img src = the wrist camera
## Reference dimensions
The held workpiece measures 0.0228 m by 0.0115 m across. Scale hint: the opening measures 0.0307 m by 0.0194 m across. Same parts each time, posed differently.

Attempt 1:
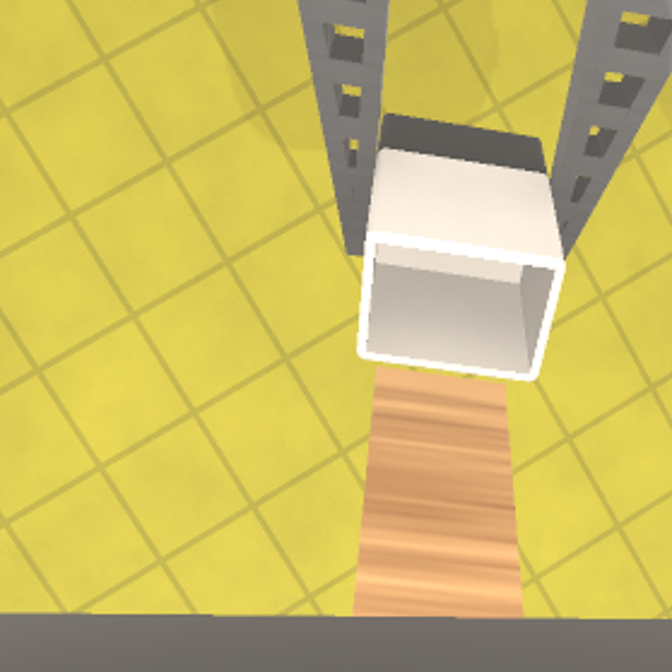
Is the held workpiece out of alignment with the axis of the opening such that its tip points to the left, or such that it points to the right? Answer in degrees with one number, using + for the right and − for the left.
0.0
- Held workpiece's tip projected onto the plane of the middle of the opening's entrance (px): [436, 376]

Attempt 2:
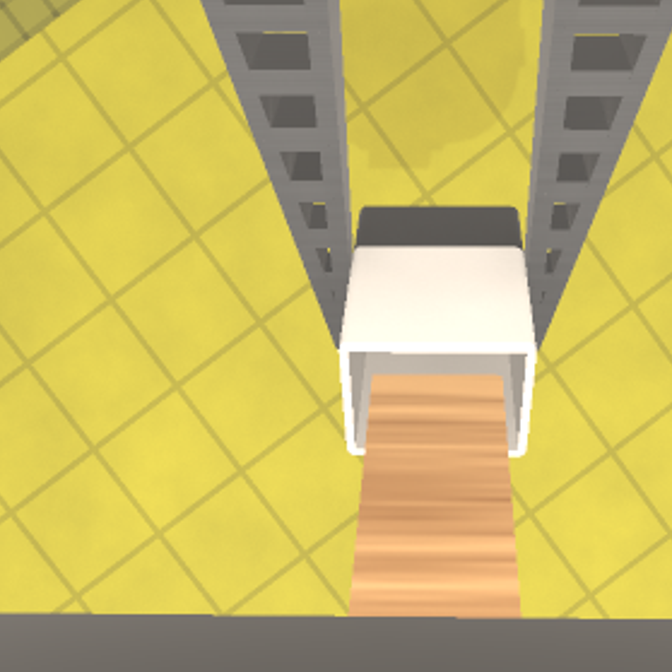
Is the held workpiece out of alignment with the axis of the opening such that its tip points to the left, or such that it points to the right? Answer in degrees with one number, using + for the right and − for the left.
0.0
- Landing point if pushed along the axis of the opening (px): [436, 403]

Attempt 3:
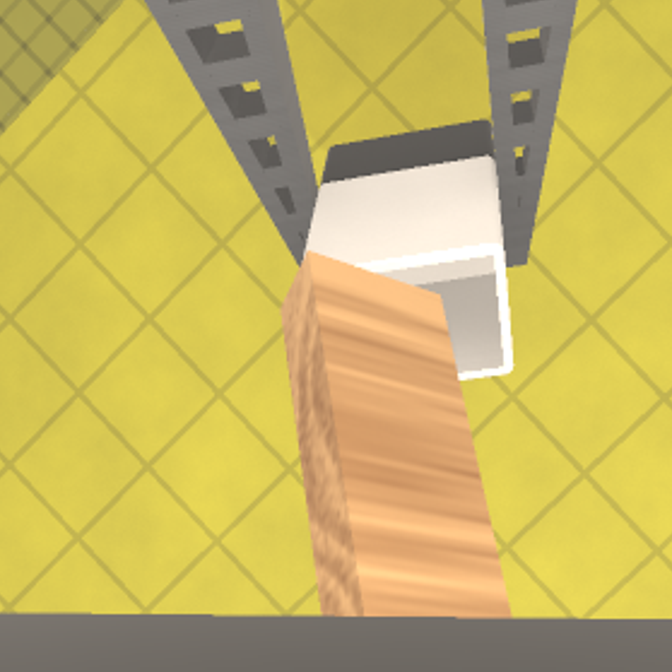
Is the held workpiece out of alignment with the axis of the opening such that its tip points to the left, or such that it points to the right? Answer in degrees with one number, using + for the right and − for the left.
-12.2
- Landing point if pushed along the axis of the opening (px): [364, 278]

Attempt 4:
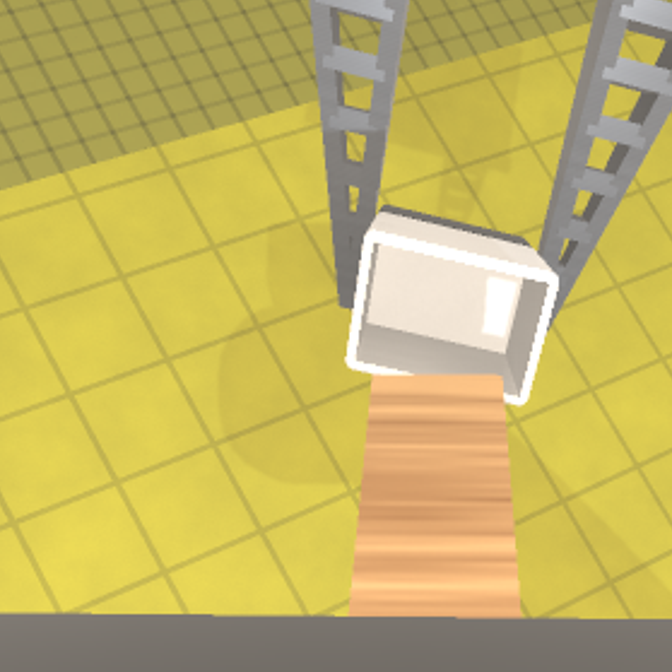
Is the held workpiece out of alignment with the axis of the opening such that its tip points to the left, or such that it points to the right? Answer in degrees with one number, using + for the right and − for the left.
0.7
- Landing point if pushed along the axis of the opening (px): [436, 398]

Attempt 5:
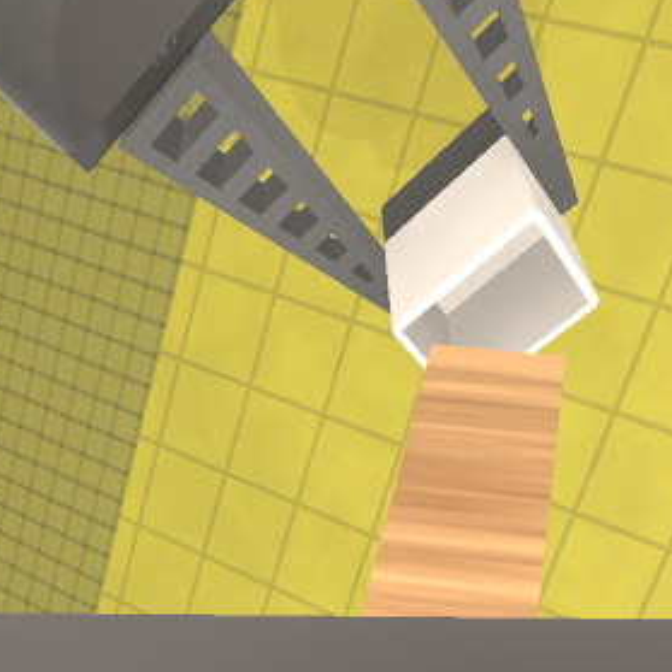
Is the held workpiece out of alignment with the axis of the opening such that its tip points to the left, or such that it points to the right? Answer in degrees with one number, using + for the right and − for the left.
13.9
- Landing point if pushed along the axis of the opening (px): [481, 317]

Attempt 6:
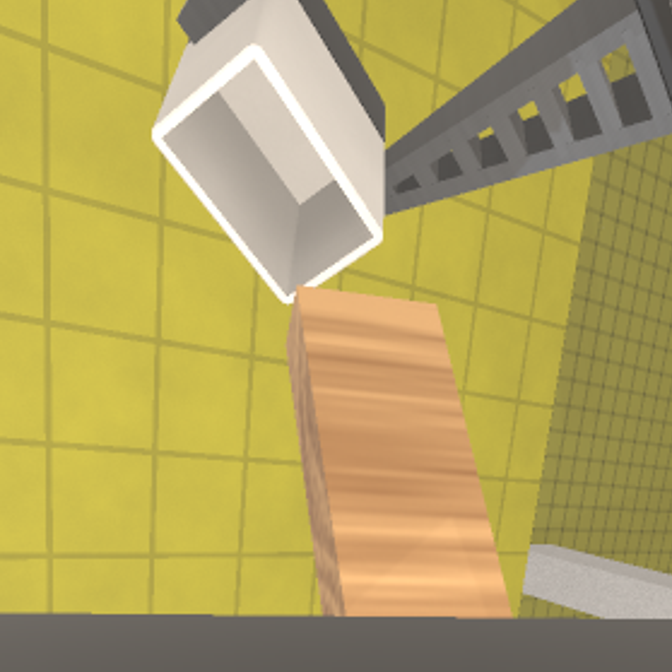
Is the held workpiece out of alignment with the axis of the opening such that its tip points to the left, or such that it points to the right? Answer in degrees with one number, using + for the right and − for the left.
-10.5
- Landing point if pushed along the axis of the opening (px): [363, 261]

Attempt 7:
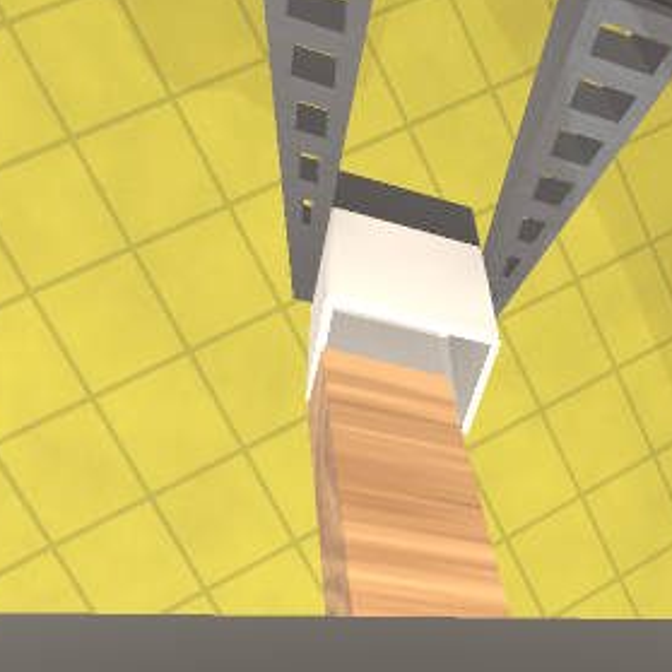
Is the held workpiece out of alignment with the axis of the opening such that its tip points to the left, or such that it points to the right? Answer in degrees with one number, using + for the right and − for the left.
-4.5
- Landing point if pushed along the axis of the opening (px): [375, 341]

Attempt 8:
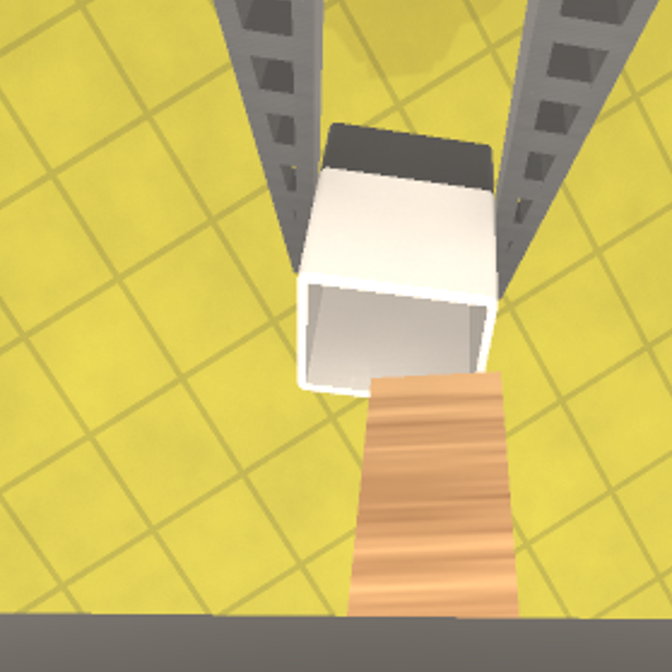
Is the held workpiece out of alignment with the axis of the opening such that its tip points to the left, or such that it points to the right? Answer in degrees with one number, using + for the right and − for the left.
-0.6
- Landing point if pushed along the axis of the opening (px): [438, 383]
